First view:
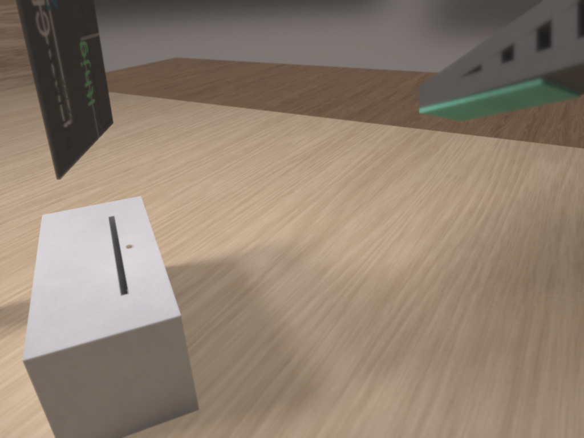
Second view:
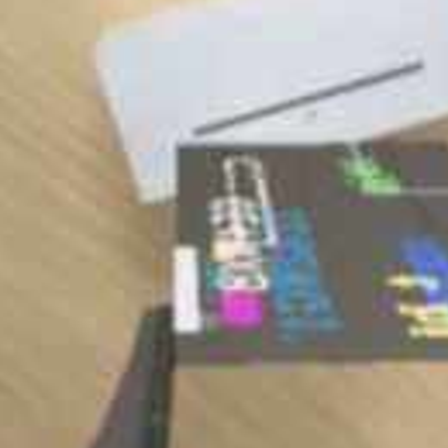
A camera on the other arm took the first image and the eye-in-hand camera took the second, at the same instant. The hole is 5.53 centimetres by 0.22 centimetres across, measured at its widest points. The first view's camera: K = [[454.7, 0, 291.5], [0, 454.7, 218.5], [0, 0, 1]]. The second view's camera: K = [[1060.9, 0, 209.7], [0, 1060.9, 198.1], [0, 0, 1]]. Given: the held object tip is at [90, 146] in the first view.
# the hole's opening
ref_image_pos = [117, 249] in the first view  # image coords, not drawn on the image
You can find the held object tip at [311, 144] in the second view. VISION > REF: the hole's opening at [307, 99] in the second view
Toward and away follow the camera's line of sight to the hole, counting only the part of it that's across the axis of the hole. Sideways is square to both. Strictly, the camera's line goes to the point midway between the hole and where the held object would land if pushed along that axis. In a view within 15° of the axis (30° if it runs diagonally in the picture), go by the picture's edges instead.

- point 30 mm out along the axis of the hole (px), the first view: [95, 166]
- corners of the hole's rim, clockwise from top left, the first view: [108, 217], [114, 215], [128, 293], [120, 295]
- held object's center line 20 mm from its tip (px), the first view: [77, 76]
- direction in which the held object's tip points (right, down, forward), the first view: [-0.01, 0.90, 0.44]
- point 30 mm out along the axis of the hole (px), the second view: [321, 131]
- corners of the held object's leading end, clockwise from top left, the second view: [183, 142], [439, 140], [439, 145], [183, 147]
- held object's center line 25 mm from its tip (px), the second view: [328, 187]
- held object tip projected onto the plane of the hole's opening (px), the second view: [295, 103]
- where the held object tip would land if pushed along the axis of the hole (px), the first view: [117, 253]

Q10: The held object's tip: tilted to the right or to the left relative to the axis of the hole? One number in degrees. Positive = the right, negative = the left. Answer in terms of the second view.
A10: -1

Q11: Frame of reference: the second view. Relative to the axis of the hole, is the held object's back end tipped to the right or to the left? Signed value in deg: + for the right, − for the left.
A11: 1

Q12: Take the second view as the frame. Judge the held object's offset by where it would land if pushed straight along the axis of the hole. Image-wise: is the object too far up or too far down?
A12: Too far down

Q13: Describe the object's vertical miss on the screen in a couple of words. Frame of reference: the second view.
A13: Too far down

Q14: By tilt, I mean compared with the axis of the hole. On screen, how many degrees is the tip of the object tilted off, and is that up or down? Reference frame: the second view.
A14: 3°, up

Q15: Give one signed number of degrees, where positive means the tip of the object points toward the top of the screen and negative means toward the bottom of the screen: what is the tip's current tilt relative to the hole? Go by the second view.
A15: 3

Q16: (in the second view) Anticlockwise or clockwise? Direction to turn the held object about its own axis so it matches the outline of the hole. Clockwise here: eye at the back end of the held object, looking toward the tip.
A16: anticlockwise
